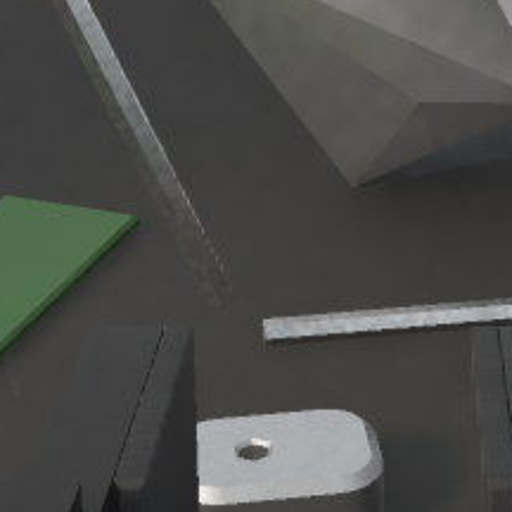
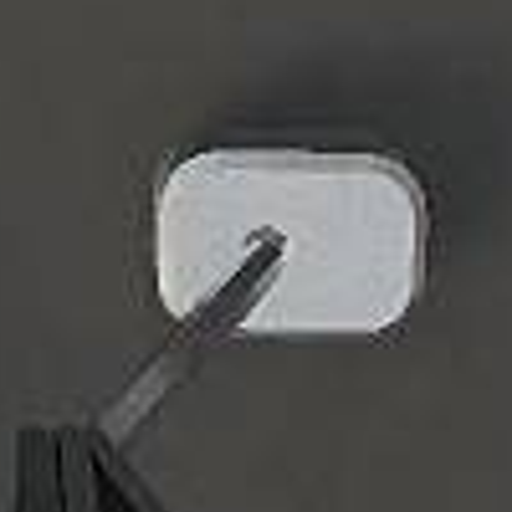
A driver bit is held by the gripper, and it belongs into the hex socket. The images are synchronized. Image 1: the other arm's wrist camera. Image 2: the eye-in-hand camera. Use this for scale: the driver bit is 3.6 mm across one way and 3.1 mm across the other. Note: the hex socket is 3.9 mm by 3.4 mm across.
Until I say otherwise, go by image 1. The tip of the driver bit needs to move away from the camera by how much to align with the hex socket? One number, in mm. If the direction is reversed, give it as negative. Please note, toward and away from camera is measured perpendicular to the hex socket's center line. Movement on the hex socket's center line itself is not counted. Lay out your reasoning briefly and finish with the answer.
Image 1: tip at [222, 300], hex socket at [253, 449]
Image 2: tip at [265, 259], hex socket at [266, 251]
Let g be the gap along the axis, d the offset away from image 1's camera, and s the offset to the right in image 1
s ≈ -2.4 mm
In image 1 it looks 16.9 mm out along the axis: 0.84 g + 0.54 d = 16.9
In image 2 it looks 0.6 mm out along the axis: 0.32 g - 0.87 d + 0.38 s = 0.6
Solving: g = 17.2 mm, d = 4.6 mm
Answer: -4.6

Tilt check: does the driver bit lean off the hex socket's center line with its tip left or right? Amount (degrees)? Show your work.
Tip at [222, 300]
30 mm back along its center line: [106, 73]
If it were straight, that would be at [205, 49]
The difference has a component of 100.5 px left
At about 9.55 px/mm, that's 100.5 / 9.55 = 10.5 mm
Its rear end leans asin(10.5 / 30) = 20° that way, so its tip points right
Answer: Right, 20°

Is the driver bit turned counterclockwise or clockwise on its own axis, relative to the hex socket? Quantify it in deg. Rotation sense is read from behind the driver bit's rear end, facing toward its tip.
Can't tell exactly from this view: probably between 26° clockwise and 4° counterclockwise. I'd look again from closer, or from another side.

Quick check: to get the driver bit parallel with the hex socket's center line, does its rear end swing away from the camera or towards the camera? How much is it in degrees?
Away, 1°
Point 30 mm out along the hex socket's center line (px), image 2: [309, 370]
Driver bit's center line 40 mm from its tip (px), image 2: [119, 427]
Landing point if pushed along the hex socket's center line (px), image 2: [244, 199]
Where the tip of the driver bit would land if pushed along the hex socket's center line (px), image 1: [231, 430]
